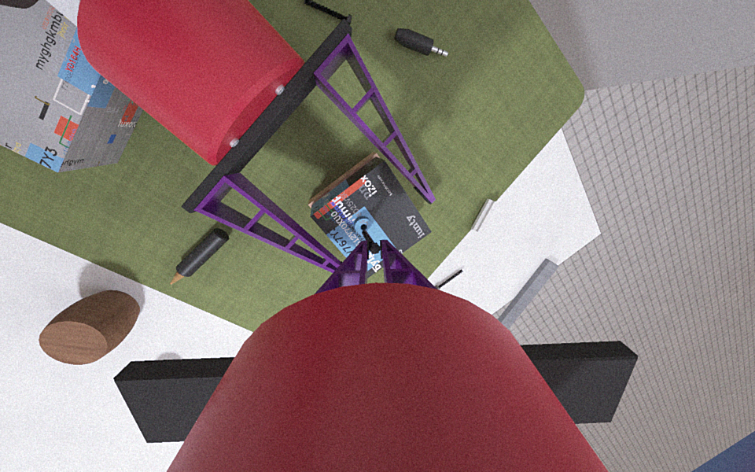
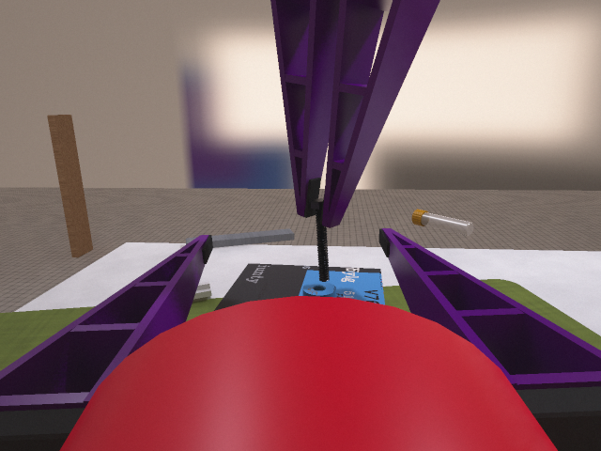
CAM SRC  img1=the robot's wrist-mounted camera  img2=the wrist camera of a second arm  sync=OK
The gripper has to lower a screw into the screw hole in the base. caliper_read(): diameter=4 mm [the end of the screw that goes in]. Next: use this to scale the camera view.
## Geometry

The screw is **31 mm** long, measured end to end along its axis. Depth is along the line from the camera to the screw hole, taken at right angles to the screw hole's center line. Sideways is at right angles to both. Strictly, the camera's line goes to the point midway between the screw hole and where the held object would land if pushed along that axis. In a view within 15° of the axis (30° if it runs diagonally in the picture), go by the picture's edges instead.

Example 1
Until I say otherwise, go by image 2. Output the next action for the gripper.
Tilt the screw's tail end 3° to the right, pivoting on its leading end. Shift the screw 0.19 cm to the left and 0.22 cm toward the viewer. Then slide it straight in.
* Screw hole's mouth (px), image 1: (363, 227)
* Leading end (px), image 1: (364, 232)
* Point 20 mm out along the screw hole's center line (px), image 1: (368, 237)
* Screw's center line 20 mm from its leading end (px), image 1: (371, 242)
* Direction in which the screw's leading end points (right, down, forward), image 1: [-0.25, -0.33, 0.91]
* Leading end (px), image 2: (324, 279)
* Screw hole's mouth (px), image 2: (319, 288)
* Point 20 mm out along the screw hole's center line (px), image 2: (319, 237)
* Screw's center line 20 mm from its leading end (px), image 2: (321, 228)
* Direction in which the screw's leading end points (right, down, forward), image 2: [0.07, 0.97, 0.25]
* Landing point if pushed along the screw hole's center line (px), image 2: (324, 285)
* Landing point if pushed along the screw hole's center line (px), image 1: (363, 231)
